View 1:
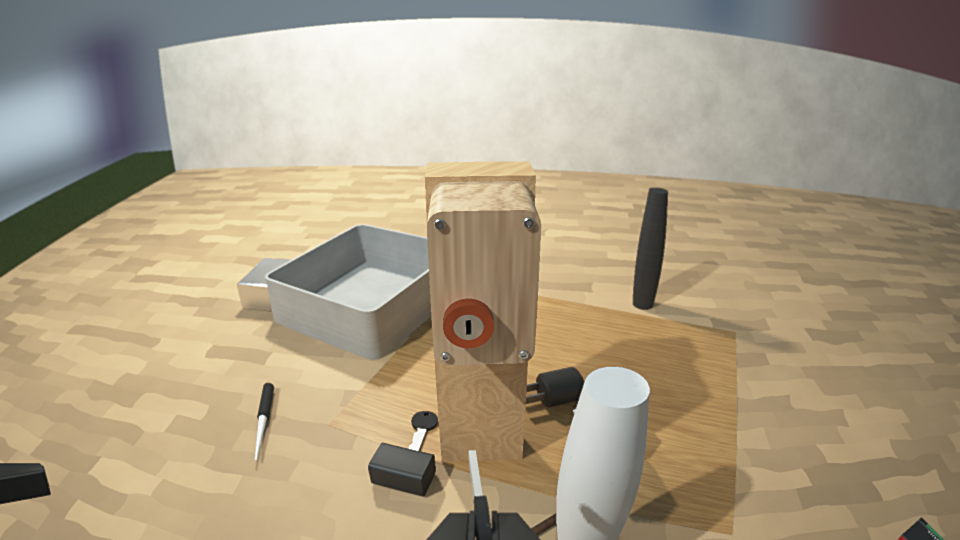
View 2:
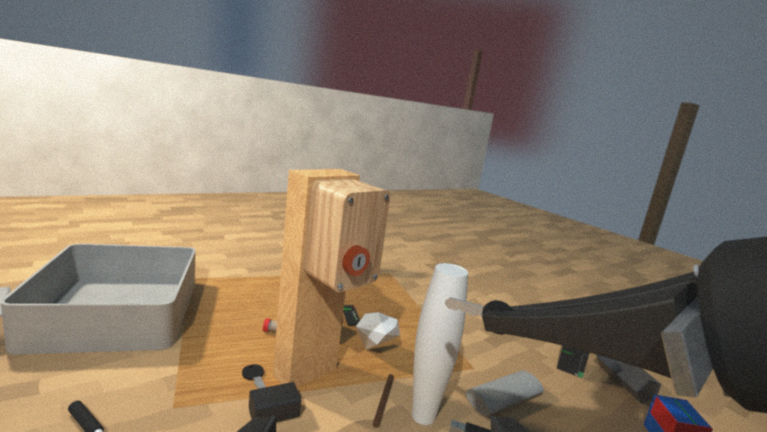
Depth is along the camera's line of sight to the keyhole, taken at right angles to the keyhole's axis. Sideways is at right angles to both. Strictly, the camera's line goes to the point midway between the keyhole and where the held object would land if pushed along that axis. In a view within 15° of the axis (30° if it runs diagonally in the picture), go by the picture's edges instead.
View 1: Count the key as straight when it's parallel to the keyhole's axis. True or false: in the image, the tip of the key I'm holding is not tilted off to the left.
False

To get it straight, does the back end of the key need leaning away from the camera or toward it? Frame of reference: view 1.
Away from the camera

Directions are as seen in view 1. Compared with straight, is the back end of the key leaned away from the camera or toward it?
Toward the camera

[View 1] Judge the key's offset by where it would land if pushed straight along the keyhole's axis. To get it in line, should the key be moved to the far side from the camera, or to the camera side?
To the far side from the camera, 4 mm.

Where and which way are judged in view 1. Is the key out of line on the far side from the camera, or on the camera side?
On the camera side, 4 mm.
